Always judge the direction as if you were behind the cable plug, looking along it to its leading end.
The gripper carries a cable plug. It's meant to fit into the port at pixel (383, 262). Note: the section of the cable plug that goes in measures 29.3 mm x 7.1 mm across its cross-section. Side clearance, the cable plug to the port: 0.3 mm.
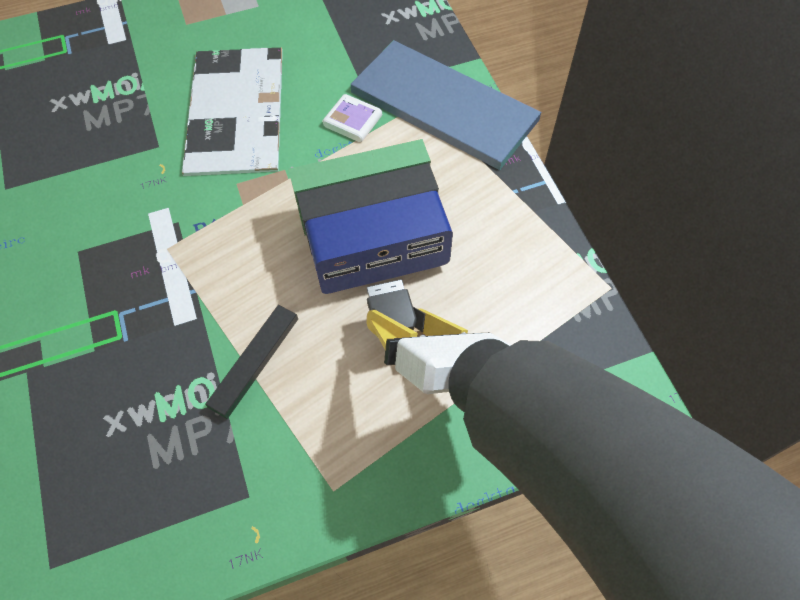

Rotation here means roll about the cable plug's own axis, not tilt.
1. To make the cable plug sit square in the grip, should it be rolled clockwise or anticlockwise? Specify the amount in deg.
22° clockwise
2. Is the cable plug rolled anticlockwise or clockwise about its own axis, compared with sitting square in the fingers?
Anticlockwise
